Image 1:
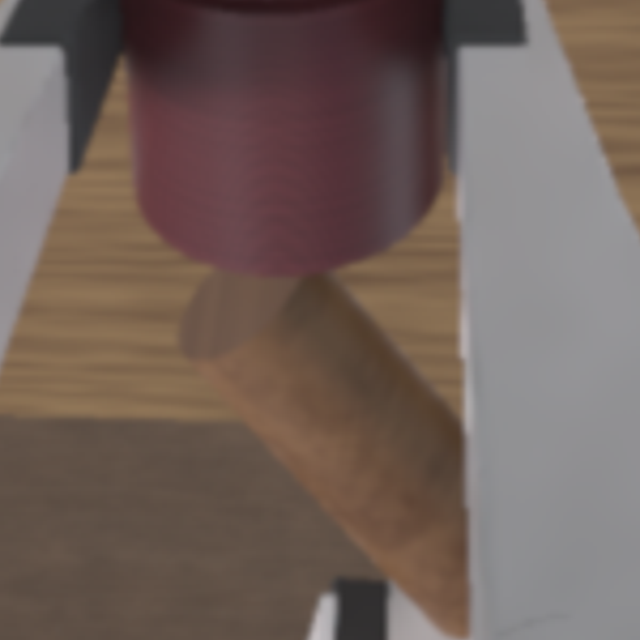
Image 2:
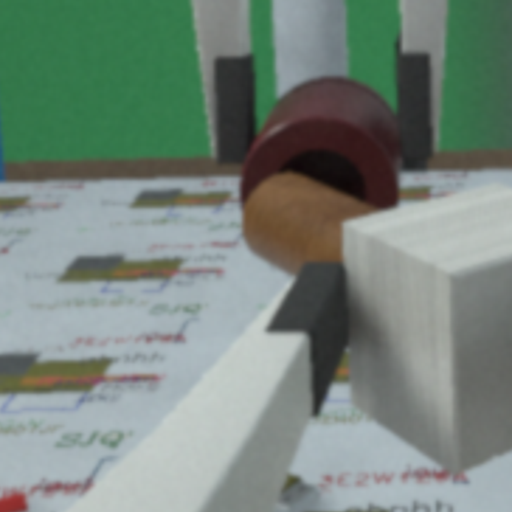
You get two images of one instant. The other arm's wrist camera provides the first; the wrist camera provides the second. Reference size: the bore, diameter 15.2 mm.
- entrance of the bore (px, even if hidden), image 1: (289, 171)
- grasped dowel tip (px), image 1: (241, 292)
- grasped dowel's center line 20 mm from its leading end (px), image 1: (376, 443)
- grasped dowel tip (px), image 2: (282, 217)
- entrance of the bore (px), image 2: (319, 193)
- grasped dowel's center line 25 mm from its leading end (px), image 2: (371, 262)
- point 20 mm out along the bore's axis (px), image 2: (307, 237)
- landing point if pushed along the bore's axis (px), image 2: (291, 191)
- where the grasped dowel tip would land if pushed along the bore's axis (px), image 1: (236, 175)
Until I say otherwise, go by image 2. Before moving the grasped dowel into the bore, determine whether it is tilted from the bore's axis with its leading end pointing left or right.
left
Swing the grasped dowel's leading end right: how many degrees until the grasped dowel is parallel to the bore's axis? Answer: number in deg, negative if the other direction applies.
32
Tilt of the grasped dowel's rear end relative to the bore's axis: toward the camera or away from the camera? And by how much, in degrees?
14° toward
